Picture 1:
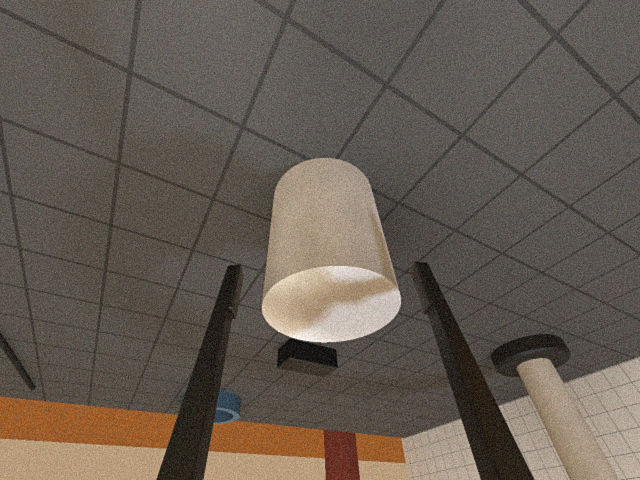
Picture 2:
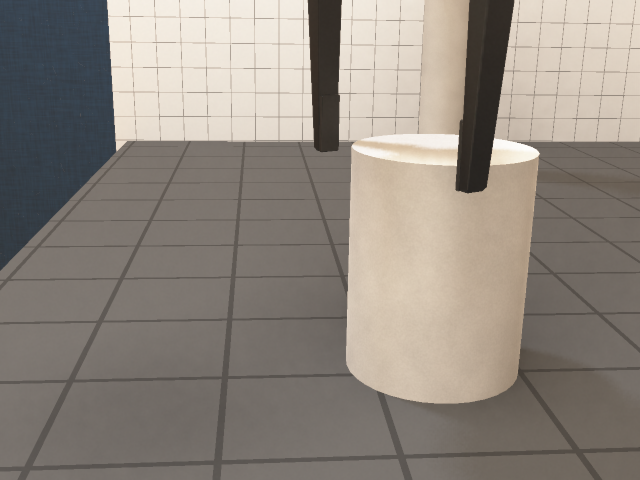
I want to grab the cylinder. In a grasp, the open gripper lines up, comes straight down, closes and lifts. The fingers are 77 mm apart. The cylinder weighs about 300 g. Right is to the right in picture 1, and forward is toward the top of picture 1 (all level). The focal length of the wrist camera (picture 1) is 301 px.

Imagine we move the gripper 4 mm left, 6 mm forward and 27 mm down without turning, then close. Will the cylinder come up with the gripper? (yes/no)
no

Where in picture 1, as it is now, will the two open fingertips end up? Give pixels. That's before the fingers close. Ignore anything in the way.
(240, 219) and (394, 218)

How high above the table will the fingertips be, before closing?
57 mm

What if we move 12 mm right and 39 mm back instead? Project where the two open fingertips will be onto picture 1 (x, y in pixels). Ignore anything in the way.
(278, 315) and (419, 311)

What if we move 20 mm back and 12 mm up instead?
(246, 316) and (409, 312)

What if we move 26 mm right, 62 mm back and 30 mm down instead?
(305, 293) and (419, 291)

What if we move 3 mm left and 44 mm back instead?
(251, 320) and (390, 317)

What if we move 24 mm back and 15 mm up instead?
(247, 326) and (409, 322)

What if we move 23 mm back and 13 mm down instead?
(253, 278) and (397, 276)

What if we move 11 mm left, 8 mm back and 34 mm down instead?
(233, 230) and (373, 228)

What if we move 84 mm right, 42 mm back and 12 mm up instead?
(416, 333) and (557, 330)
